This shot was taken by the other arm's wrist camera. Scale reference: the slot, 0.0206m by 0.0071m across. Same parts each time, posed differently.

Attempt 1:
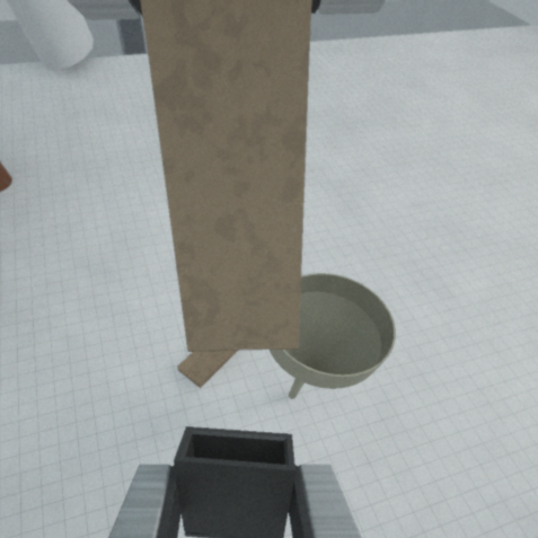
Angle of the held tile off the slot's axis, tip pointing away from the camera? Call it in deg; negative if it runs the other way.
-7
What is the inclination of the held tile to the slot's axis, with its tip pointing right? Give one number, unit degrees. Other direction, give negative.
4
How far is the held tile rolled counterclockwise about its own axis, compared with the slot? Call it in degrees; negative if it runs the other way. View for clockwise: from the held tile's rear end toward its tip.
0
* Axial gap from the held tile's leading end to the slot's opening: 0.0224 m

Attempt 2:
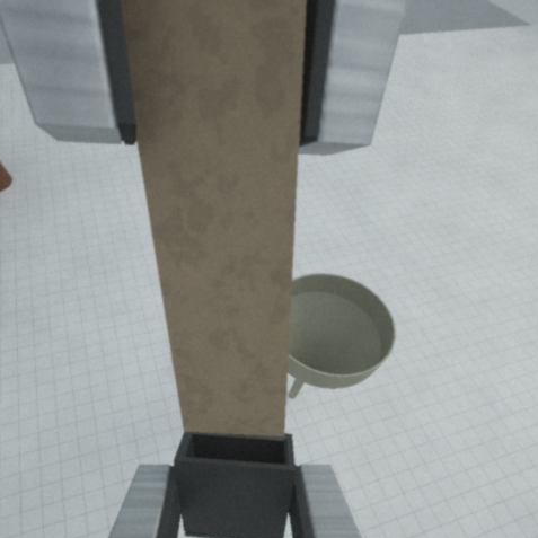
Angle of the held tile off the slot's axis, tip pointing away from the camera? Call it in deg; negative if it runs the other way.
-4
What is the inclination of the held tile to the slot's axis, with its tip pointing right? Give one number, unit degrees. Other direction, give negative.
3
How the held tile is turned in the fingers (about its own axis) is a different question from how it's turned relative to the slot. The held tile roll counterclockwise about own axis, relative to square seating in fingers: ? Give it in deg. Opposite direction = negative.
-23
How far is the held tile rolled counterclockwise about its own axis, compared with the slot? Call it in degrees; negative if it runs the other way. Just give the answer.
-2
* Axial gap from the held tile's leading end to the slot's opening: 0.0075 m

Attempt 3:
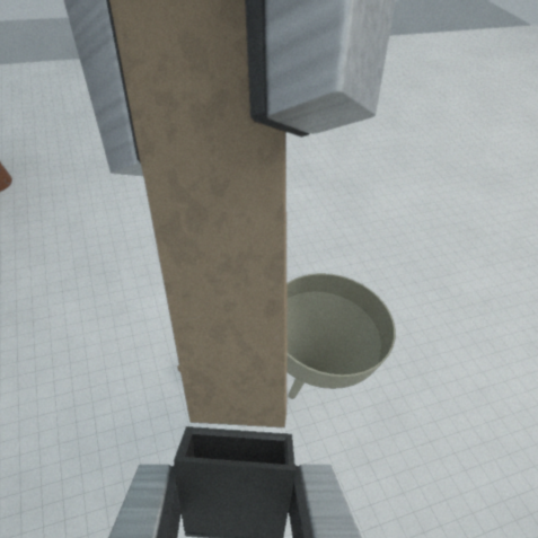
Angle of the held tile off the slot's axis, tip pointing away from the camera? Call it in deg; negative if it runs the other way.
-5
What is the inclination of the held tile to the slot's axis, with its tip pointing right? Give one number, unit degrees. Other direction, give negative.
5
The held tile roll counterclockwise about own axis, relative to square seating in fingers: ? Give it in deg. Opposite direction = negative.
26
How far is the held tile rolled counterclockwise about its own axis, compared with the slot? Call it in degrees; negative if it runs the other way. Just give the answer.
-7
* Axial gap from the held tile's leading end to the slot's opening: 0.0074 m

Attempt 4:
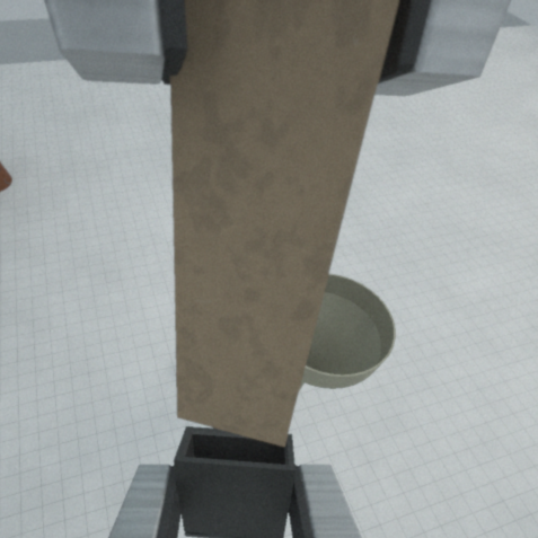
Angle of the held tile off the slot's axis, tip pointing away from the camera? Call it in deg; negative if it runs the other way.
0
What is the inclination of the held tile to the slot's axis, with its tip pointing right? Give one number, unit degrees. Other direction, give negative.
-5
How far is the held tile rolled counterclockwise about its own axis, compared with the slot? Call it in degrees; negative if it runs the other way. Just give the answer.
-11
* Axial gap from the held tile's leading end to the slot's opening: 0.0115 m

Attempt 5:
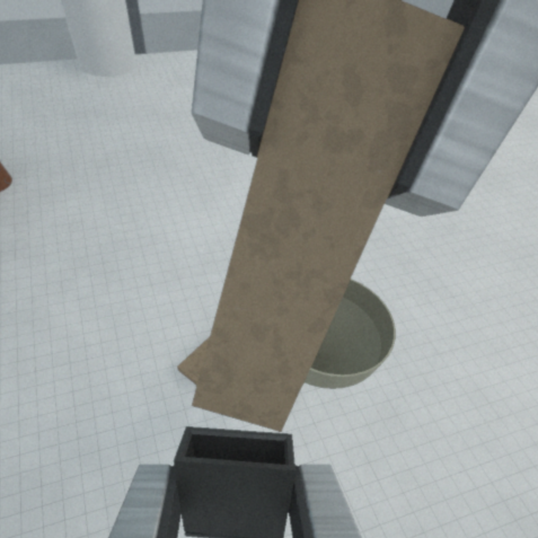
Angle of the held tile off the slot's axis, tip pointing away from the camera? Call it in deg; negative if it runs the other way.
-6
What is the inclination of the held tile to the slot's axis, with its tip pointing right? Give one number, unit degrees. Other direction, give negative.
-16
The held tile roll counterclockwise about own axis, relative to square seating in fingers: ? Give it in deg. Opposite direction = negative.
0
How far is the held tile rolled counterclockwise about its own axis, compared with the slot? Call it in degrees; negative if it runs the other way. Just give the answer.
1
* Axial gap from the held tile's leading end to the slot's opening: 0.0070 m

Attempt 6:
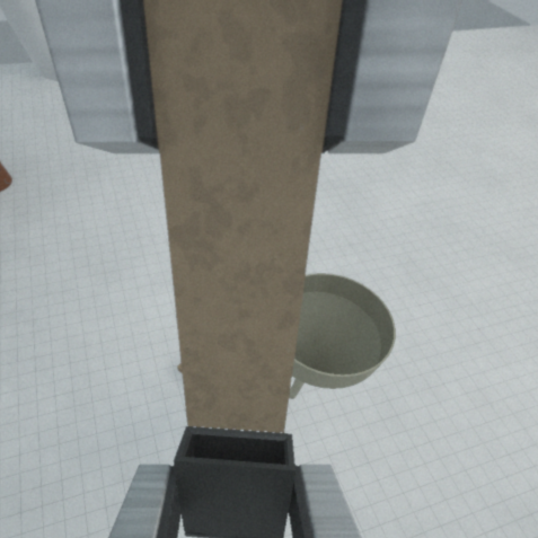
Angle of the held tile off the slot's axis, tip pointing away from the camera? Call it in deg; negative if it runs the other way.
0
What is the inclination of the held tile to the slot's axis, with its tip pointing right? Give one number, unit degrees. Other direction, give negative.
0
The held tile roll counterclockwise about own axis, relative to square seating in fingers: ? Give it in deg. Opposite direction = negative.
0
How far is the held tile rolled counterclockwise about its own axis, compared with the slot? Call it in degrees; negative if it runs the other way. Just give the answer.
0
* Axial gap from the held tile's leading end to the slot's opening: 0.0068 m

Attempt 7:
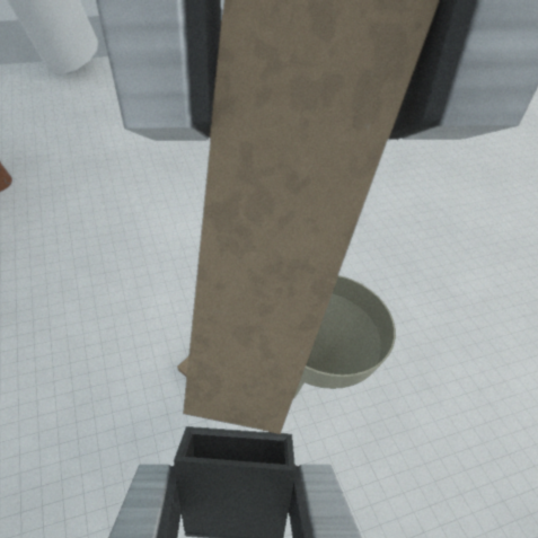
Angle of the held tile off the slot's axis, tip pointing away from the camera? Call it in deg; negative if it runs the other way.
2
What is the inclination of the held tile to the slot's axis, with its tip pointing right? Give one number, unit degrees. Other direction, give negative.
-10
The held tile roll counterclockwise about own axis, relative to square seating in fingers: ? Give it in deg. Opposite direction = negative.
0
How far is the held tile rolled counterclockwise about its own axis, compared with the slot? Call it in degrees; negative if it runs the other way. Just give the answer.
0
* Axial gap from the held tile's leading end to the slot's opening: 0.0085 m

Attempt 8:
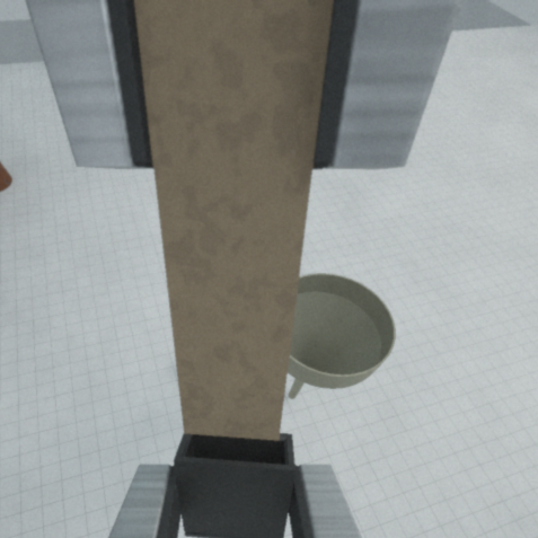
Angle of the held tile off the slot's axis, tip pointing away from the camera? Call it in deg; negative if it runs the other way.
0
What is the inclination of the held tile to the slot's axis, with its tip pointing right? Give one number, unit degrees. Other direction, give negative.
0
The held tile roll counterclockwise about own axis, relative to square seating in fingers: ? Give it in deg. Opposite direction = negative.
5
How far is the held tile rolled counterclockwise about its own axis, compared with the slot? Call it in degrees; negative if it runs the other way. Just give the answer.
0
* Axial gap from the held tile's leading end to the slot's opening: 0.0048 m
